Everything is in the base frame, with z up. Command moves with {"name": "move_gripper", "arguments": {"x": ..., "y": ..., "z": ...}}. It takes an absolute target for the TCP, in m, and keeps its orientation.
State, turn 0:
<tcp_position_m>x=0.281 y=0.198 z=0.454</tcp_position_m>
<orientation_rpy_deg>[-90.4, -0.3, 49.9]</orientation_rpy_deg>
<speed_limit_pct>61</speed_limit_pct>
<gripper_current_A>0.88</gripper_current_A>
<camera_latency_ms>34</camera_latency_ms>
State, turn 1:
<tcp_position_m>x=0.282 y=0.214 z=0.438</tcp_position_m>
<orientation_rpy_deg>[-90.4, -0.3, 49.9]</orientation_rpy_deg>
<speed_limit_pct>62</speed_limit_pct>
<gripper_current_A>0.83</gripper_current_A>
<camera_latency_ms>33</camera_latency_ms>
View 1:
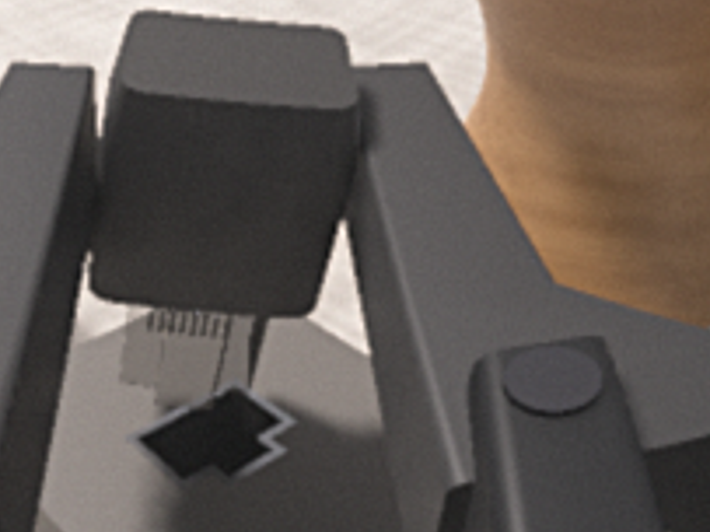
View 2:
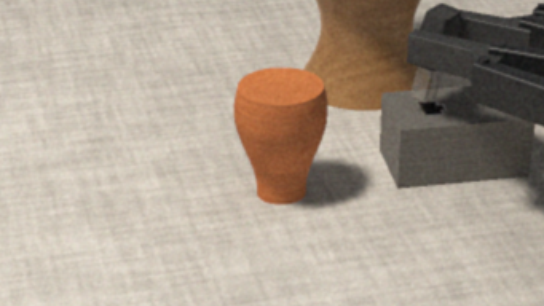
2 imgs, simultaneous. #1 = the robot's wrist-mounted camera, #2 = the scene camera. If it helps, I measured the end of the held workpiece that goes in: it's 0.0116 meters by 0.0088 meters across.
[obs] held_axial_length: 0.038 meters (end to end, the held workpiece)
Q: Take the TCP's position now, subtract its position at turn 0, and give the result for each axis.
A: x=0.001 y=0.016 z=-0.016
